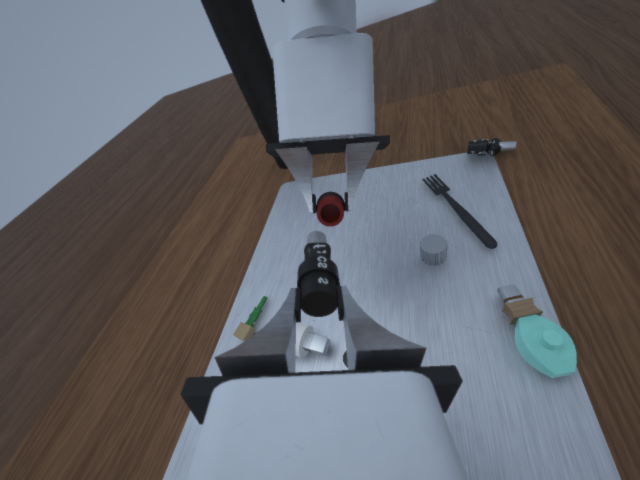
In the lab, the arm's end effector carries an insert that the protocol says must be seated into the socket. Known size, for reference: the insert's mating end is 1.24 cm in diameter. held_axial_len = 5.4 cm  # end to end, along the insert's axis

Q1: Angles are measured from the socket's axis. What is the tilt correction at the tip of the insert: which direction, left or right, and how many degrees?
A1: Right, 6.0°

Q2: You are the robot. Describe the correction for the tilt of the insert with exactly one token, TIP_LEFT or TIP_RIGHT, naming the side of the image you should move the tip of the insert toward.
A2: TIP_RIGHT

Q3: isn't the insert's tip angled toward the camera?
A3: yes

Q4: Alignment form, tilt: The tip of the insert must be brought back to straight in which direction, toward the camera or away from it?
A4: The tip must be brought back 12.6° away from the camera.

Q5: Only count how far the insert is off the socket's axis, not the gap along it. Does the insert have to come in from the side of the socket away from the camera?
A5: Yes

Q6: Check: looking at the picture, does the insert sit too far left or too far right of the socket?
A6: Too far left

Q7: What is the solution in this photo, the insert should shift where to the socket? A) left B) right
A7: B
